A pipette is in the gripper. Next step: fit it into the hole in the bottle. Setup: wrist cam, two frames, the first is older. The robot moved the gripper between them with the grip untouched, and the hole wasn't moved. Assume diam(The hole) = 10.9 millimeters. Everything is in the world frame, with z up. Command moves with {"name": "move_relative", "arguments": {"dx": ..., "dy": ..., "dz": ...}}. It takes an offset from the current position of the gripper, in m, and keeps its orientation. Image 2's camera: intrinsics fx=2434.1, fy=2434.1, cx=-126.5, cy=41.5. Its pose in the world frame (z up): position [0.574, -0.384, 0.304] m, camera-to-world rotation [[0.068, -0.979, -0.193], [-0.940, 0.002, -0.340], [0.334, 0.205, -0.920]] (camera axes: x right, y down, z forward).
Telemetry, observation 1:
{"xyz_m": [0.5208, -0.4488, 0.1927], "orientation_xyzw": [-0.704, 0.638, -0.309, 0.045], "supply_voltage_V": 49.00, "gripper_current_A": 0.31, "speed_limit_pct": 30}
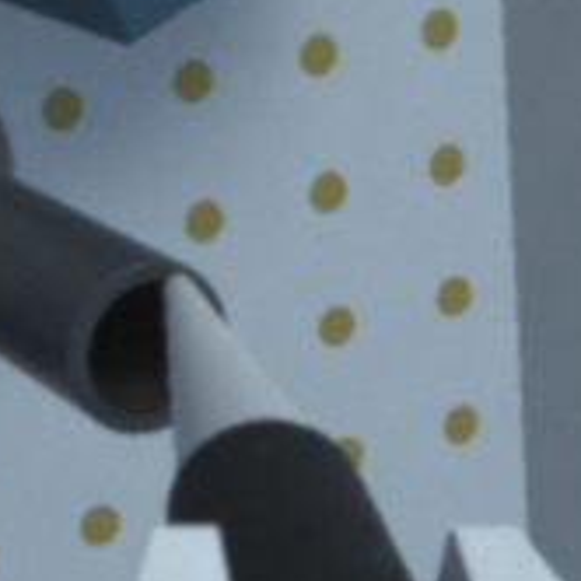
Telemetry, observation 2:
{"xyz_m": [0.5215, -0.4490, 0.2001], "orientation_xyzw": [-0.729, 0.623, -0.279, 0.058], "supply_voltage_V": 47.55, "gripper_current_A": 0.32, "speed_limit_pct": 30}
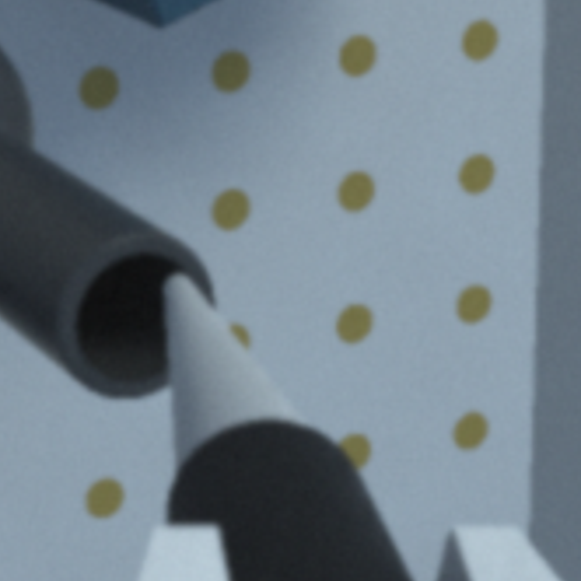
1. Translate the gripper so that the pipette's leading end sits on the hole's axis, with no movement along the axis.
{"name": "move_relative", "arguments": {"dx": -0.0050, "dy": -0.0009, "dz": 0.0000}}

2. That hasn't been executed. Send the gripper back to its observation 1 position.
{"name": "move_relative", "arguments": {"dx": -0.0007, "dy": 0.0002, "dz": -0.0074}}
